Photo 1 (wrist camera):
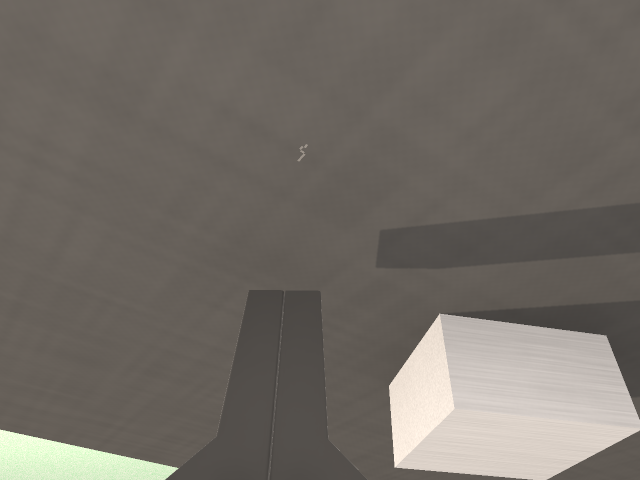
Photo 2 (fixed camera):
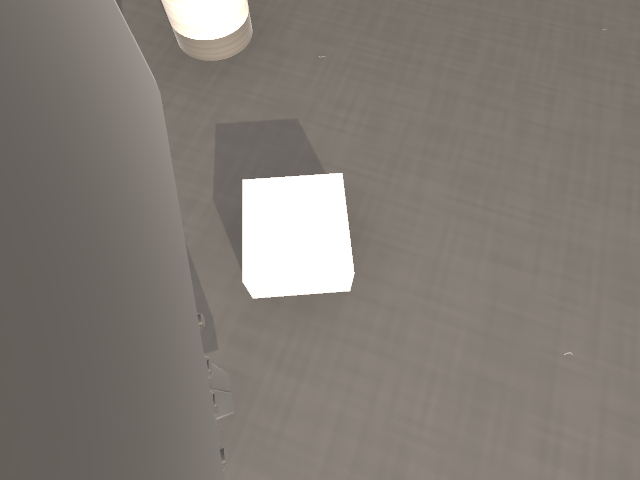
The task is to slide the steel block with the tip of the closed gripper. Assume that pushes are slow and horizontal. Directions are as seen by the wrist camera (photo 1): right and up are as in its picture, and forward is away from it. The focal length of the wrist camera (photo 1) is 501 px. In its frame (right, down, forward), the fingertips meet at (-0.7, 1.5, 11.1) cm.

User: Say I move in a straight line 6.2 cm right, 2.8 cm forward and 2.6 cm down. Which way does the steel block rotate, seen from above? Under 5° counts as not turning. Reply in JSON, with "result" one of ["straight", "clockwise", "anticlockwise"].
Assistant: {"result": "clockwise"}

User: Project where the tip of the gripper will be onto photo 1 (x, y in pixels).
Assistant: (518, 388)

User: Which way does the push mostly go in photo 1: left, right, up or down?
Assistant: right
